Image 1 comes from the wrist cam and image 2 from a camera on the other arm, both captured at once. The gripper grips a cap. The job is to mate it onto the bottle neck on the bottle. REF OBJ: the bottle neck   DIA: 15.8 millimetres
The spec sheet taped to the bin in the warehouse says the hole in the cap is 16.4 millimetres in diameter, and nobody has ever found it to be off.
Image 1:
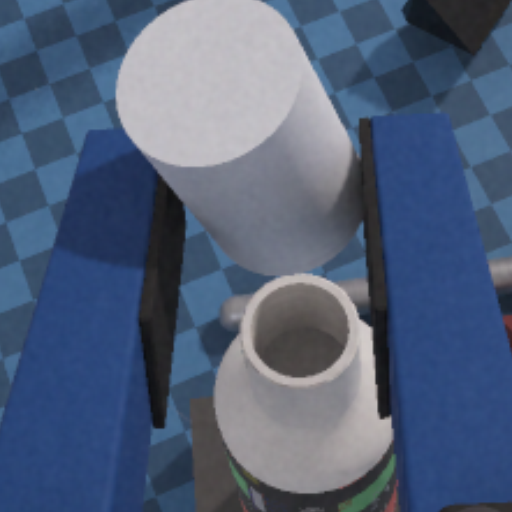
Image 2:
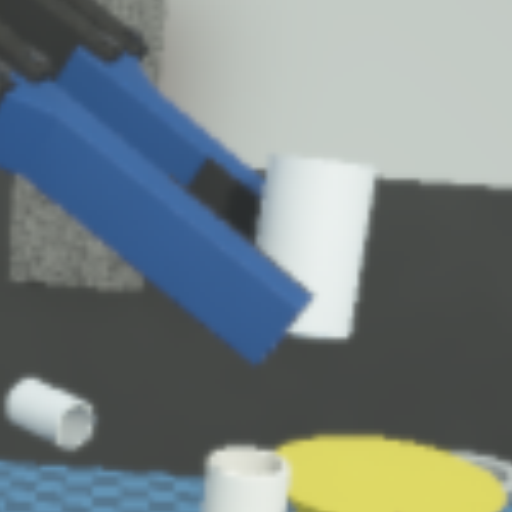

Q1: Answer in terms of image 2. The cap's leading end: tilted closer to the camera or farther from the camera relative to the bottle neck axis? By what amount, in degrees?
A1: 12 deg closer

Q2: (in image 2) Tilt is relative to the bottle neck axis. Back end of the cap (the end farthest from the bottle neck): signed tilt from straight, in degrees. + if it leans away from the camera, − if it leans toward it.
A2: 12°

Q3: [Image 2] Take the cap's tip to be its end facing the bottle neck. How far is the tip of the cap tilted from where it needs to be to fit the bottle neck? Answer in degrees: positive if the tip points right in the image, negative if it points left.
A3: -2°

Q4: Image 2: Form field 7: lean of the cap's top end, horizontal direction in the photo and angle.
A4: Right, 2°

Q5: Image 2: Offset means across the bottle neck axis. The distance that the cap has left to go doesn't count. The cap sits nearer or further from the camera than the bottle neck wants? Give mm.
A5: Nearer, 1.5 mm.

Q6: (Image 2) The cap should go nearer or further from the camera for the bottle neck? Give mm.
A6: Further, 1.5 mm.
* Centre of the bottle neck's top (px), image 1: [299, 329]
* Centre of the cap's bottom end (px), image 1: [287, 198]
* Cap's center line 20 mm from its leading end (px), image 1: [238, 124]
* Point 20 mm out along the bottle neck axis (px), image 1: [292, 270]
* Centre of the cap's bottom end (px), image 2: [296, 330]
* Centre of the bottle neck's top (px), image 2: [249, 462]
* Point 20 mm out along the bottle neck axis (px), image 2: [261, 362]
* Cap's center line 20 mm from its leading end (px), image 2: [313, 221]
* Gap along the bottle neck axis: 27.3 mm
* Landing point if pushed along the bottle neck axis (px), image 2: [278, 468]
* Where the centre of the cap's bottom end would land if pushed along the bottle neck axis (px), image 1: [297, 287]
